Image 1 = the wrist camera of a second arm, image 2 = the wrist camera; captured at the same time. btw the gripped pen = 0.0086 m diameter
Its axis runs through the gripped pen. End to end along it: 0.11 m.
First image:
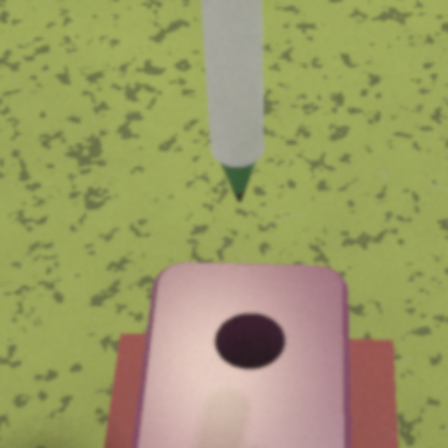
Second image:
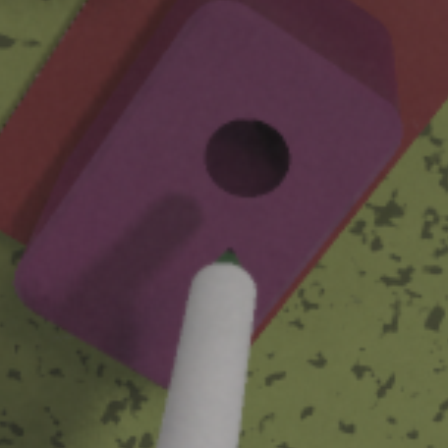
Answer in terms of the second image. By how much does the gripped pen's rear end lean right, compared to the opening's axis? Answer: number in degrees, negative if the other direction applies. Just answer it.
0

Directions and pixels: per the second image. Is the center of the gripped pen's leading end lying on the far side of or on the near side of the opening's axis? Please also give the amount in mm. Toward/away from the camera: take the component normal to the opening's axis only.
2.0 mm to the near side

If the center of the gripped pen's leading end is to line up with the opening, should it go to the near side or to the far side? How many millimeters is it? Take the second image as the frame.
2.0 mm to the far side
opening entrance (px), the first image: (250, 340)
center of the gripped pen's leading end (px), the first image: (239, 200)
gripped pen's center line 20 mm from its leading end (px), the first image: (236, 112)
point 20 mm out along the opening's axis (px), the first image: (248, 275)
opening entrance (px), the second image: (247, 158)
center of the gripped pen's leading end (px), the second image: (230, 250)
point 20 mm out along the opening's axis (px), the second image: (239, 209)
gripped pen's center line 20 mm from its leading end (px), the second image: (218, 320)
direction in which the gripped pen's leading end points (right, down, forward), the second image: [0.01, -0.42, 0.91]
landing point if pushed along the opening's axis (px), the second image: (246, 147)
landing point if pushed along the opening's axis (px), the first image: (244, 333)

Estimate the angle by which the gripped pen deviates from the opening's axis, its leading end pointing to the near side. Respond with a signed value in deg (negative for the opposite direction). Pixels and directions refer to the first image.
0
